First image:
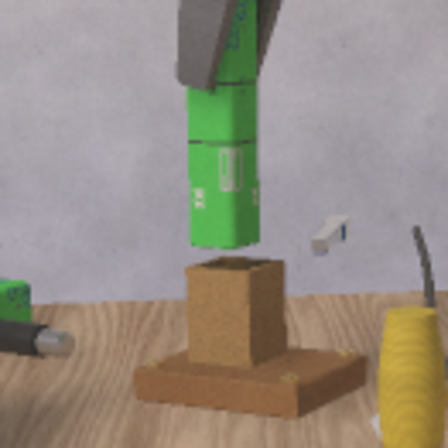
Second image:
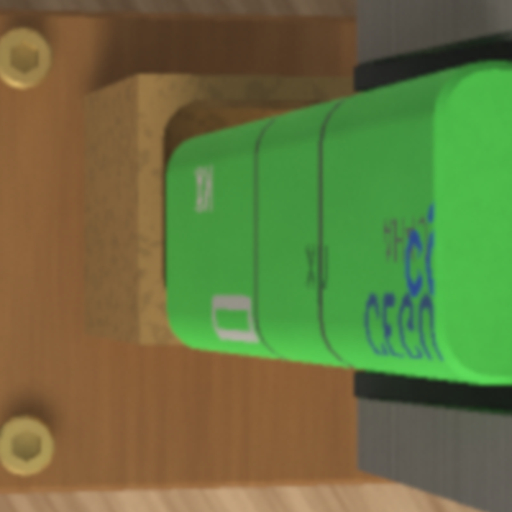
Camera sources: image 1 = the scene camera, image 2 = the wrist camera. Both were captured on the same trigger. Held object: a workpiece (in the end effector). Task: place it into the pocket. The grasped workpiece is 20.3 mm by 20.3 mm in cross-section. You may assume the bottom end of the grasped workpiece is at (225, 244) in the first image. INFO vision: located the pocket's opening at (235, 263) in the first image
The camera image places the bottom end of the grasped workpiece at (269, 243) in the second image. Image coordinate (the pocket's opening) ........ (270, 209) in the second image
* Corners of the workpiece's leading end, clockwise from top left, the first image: (188, 246), (217, 238), (261, 242), (234, 250)
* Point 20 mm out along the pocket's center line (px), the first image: (233, 209)
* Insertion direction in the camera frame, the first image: [0.01, 0.98, 0.20]
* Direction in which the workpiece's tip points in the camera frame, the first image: [0.00, 0.98, 0.20]
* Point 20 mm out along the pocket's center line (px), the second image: (318, 205)
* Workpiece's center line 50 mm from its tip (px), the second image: (419, 234)
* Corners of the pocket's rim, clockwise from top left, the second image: (161, 98), (375, 101), (376, 317), (162, 319)
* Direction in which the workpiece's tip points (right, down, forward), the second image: [-0.26, 0.00, 0.96]
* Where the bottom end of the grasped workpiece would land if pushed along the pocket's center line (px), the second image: (252, 243)
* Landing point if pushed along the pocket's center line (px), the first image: (226, 264)
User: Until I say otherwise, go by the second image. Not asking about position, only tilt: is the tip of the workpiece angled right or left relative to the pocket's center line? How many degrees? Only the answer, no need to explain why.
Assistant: Left, 1 deg
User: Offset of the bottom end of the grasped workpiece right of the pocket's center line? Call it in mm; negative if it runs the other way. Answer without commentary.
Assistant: -1.8
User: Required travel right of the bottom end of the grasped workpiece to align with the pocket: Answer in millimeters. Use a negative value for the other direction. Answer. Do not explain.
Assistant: 1.8
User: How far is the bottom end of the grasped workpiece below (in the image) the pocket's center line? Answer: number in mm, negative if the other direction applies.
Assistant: 3.4
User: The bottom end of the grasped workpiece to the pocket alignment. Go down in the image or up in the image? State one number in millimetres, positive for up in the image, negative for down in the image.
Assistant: 3.4
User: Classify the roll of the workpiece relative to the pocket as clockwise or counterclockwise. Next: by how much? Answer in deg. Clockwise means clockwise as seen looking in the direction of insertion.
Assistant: 0 deg
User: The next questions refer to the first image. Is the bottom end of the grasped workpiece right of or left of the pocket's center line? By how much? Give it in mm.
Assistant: Left, 3.3 mm
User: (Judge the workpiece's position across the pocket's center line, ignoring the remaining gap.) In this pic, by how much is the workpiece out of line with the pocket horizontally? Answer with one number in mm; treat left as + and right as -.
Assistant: +3.3 mm
